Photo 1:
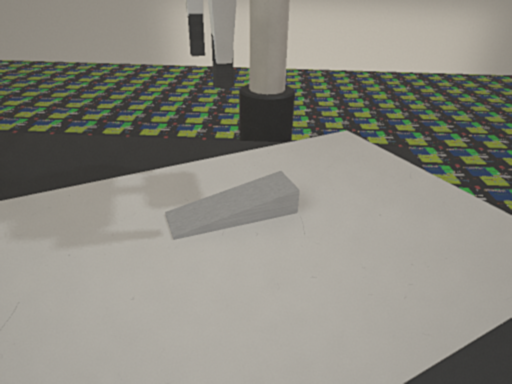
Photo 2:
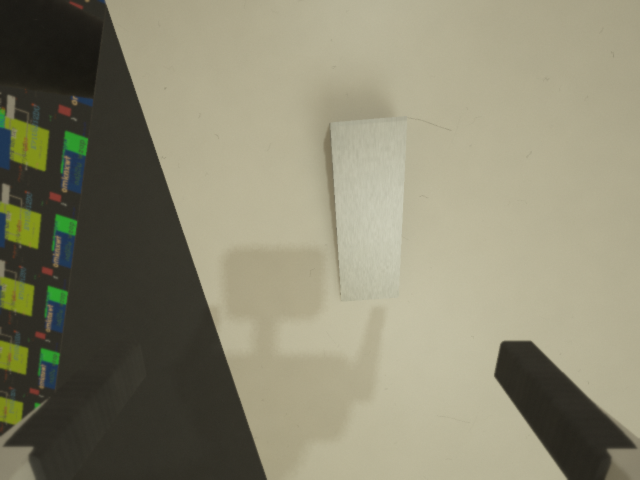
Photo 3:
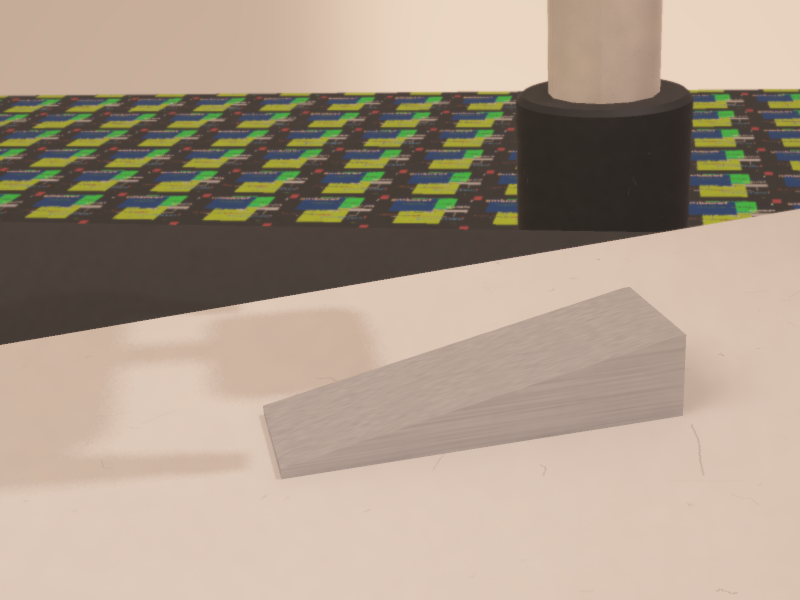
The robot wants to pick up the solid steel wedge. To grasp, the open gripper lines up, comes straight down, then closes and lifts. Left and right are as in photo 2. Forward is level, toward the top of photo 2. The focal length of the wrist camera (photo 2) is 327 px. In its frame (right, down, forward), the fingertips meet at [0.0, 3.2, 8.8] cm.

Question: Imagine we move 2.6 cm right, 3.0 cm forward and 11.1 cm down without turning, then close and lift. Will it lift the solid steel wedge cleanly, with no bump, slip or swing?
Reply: Yes
